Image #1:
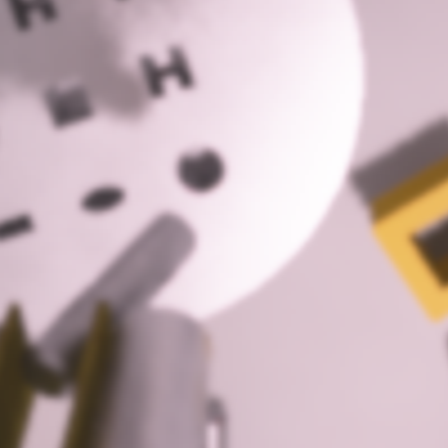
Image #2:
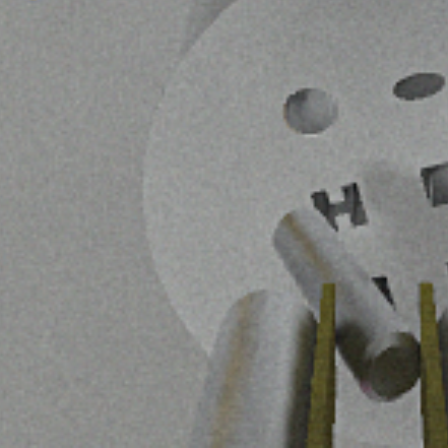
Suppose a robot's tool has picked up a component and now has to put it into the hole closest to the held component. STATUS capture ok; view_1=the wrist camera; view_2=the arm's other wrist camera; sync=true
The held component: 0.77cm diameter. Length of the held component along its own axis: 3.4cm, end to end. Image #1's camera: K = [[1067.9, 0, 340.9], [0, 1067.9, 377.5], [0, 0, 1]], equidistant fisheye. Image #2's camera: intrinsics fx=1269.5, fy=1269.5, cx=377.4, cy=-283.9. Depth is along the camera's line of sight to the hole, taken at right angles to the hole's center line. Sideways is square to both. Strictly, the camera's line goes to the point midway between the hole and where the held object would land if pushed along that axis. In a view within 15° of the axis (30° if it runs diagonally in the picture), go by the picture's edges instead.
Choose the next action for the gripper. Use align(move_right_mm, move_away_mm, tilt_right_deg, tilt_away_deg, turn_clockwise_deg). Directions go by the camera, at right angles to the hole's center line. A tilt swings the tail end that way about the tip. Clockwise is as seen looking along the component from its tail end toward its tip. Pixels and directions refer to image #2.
align(-0.1, 0.0, -20, 13, 0)
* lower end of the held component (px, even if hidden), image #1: [175, 232]
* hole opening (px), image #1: [200, 170]
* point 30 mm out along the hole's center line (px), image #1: [176, 233]
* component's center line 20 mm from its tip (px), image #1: [103, 311]
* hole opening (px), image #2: [309, 112]
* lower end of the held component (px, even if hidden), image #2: [298, 233]
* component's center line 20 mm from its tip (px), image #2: [349, 306]
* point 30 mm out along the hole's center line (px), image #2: [298, 235]
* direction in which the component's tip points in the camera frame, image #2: [-0.35, -0.05, 0.93]
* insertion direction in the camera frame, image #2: [0.00, -0.24, 0.97]
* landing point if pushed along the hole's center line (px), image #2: [310, 112]
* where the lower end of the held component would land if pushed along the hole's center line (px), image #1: [199, 169]
